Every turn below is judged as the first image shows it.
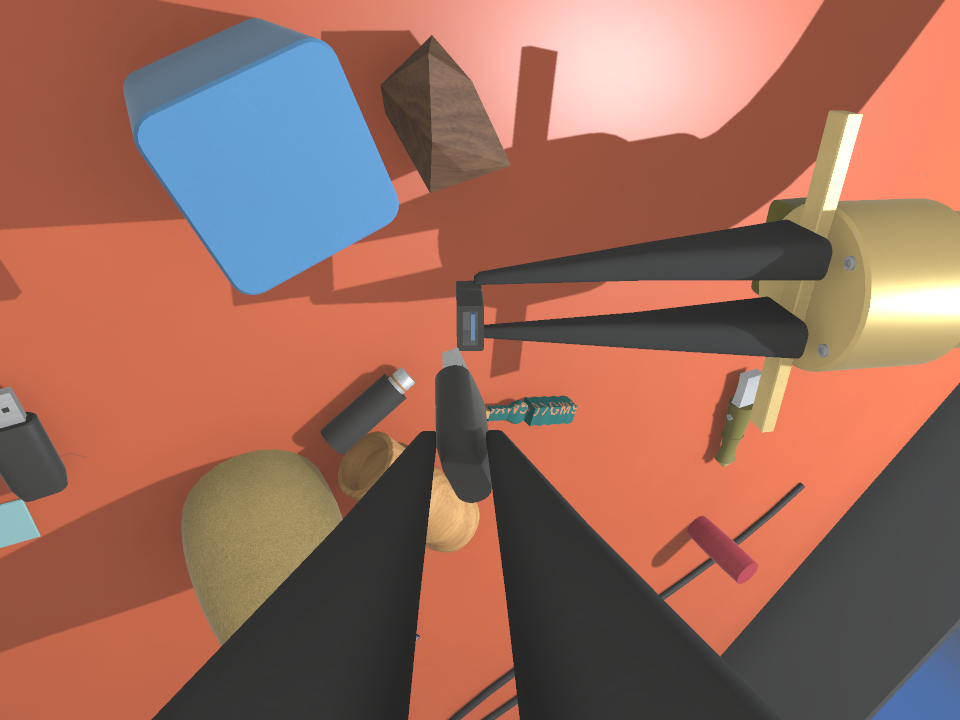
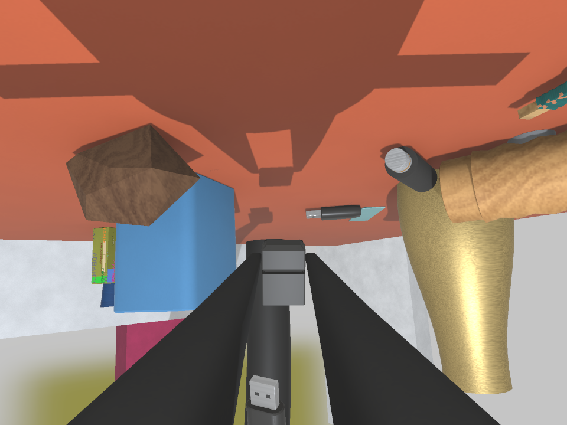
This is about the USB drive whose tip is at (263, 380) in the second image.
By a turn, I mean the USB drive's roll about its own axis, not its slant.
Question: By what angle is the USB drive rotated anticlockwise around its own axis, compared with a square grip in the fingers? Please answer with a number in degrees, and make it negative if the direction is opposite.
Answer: 21
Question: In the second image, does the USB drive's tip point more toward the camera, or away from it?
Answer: Toward
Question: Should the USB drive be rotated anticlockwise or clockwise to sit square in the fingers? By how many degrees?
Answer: Clockwise, 21°
